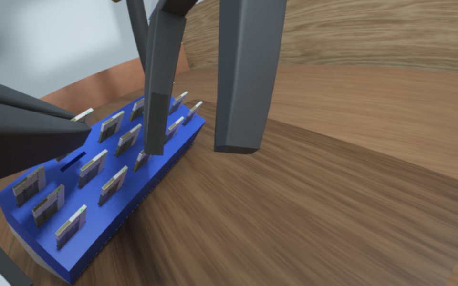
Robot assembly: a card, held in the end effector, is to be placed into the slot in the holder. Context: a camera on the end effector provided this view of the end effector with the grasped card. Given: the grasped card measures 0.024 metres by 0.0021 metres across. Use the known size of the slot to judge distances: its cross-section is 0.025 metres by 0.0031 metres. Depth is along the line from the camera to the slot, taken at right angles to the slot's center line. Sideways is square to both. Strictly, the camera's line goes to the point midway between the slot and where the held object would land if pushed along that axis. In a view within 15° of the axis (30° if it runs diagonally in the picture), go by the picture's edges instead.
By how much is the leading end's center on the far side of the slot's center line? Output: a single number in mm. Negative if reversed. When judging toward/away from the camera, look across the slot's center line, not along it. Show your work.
Leading end at (70, 152), slot at (73, 161)
Gap along the axis ≈ 17.1 mm
Pushed straight in, it lands at (69, 168)
Its miss has a component of 7.4 px toward the camera
Scale that way ≈ 1.17 px/mm
Offset = 7.4 / 1.17 = 6.3 mm
So: -6.3
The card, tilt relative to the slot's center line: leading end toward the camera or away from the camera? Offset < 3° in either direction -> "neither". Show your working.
Leading end at (70, 152)
30 mm back along its center line: (76, 120)
If it were straight, that would be at (74, 116)
The difference has a component of 3.0 px toward the camera
At about 1.26 px/mm, that's 3.0 / 1.26 = 2.4 mm
Its rear end leans asin(2.4 / 30) = 5° that way, so its leading end points away from the camera
So: away
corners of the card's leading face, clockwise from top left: (55, 160), (82, 141), (84, 143), (57, 163)
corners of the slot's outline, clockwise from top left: (59, 169), (84, 151), (86, 153), (62, 172)
